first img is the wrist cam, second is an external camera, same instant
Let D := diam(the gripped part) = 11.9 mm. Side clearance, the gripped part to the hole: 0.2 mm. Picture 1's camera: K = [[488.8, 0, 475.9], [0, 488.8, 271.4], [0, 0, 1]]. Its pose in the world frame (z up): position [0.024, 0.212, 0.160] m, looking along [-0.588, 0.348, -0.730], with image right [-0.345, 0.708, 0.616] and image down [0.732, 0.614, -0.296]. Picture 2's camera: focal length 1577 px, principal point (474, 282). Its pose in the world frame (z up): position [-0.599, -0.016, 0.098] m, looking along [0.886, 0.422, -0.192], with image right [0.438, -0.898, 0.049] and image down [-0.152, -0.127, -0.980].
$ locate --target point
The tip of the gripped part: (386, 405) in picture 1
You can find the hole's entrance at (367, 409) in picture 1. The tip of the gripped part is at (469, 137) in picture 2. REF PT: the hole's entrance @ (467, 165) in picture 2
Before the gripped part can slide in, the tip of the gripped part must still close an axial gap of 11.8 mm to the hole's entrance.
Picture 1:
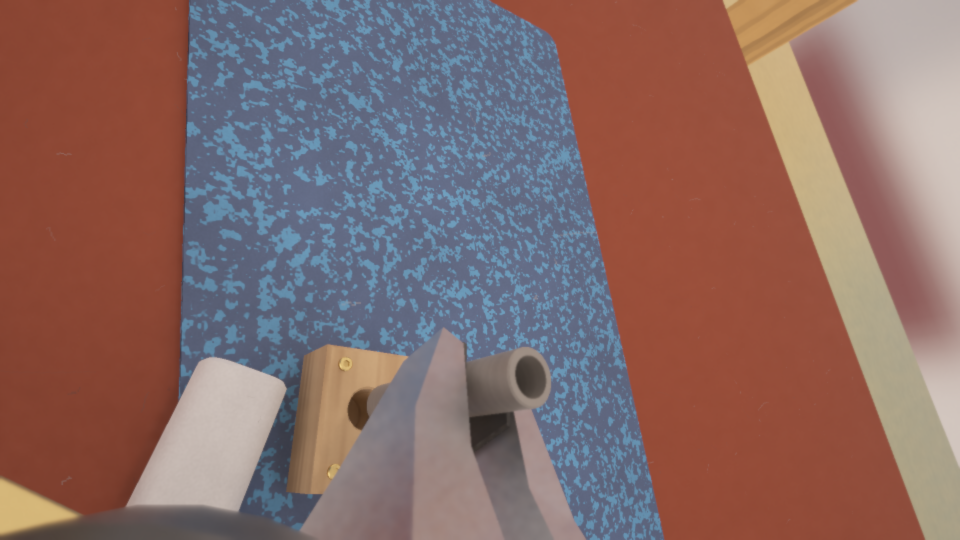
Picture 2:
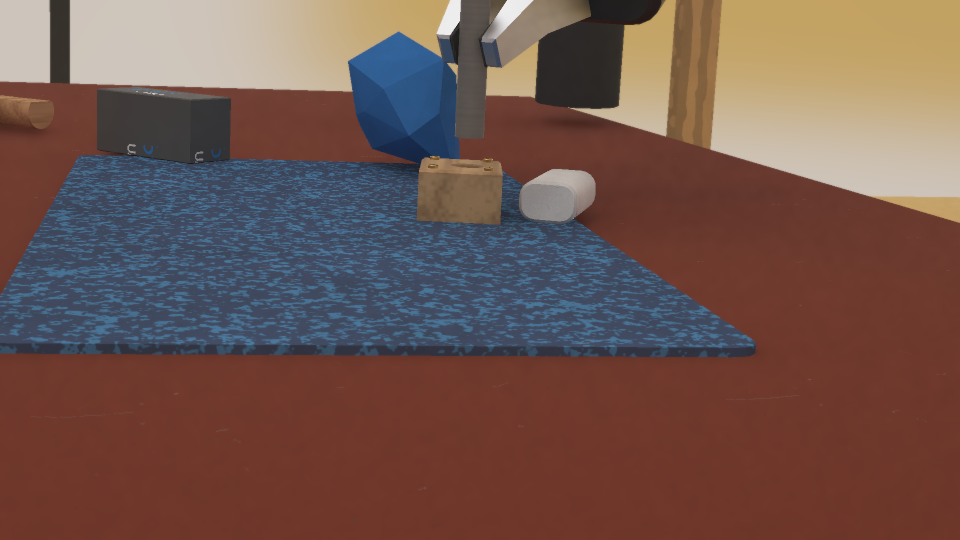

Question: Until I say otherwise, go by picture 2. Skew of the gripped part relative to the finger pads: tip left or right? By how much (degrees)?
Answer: 1° right
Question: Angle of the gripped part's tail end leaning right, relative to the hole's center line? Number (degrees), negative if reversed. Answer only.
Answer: 0
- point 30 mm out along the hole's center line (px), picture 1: (421, 398)
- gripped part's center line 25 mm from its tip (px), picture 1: (435, 395)
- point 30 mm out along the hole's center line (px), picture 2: (471, 92)
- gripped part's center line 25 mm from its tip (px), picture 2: (472, 75)
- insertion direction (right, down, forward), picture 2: [-0.05, 0.98, 0.19]
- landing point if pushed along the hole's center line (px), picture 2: (467, 165)
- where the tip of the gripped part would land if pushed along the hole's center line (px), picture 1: (367, 409)
